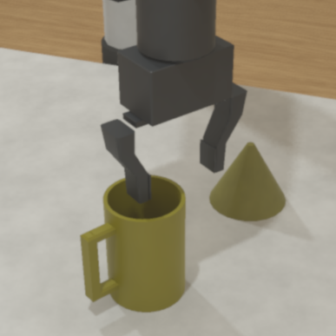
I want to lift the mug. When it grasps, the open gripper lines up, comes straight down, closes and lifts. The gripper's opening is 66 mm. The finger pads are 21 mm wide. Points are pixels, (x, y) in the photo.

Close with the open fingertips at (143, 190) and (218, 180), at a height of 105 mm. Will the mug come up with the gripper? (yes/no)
no
